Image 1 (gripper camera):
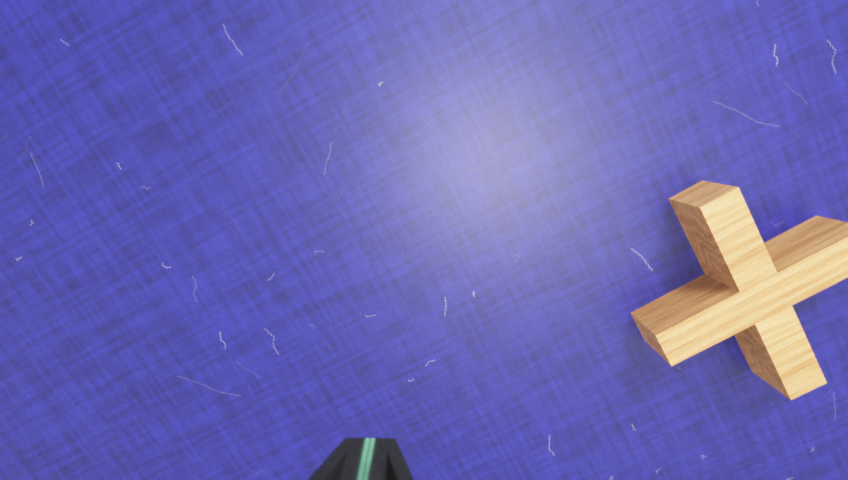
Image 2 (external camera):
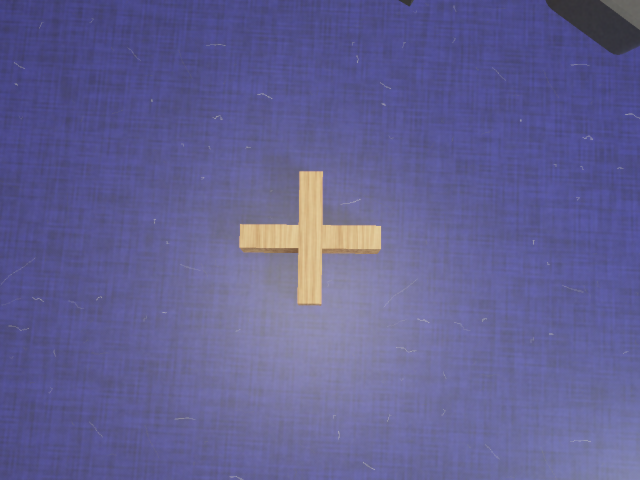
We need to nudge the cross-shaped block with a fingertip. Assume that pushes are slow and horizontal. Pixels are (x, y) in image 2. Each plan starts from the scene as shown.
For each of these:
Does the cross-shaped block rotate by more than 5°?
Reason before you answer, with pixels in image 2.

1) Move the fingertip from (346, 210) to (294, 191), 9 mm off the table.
Center of mass: (310, 239)
Looking along the push, its line passes 26 mm right of the center of mass.
Pushing on the right turns it counterclockwise.
Answer: Yes

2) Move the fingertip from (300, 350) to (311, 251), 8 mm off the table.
Center of mass: (310, 239)
Looking along the push, its line passes 1 mm right of the center of mass.
That leaves almost no lever to turn it.
Answer: No
